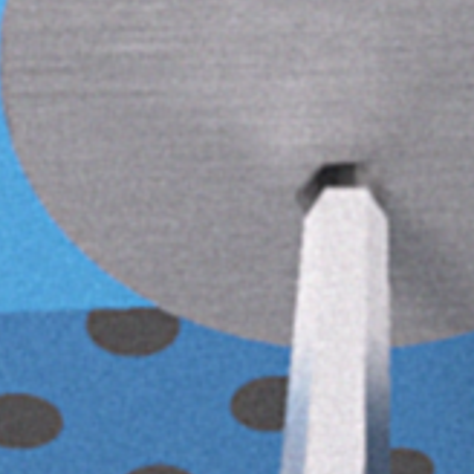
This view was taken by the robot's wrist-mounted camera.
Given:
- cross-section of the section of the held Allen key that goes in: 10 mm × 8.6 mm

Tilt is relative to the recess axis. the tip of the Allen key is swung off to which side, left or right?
right
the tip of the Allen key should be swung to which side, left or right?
left
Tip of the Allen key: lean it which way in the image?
Left
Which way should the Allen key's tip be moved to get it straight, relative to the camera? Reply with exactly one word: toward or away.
toward
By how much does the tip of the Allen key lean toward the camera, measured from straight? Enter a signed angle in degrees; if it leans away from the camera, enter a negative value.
-11°
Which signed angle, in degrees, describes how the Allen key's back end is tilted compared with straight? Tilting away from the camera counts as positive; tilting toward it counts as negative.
-11°
